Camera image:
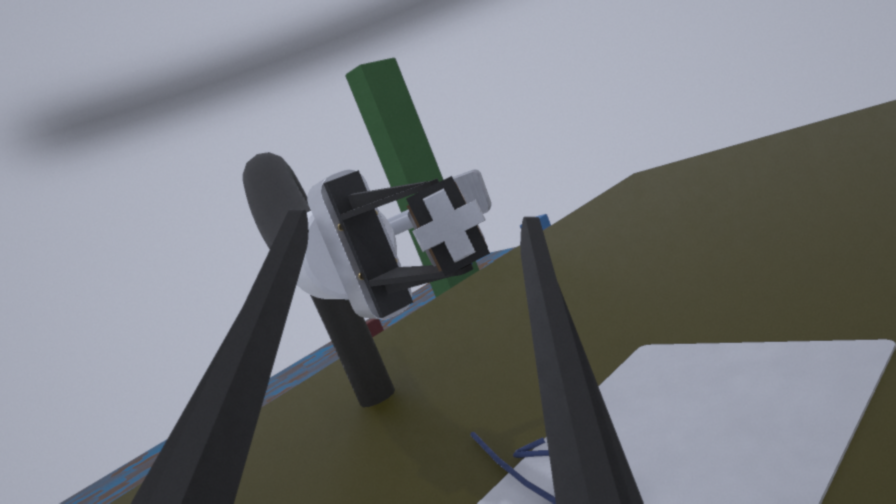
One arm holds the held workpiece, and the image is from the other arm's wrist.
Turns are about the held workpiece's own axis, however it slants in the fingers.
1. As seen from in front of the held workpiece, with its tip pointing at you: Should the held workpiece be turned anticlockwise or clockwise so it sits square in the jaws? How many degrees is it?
clockwise, 5°
